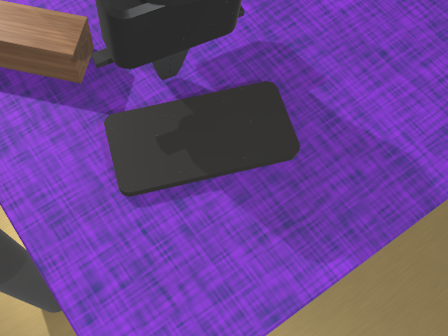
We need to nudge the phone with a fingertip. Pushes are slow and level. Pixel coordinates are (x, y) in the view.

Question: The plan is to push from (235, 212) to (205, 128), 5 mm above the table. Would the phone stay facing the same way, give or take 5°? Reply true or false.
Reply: false
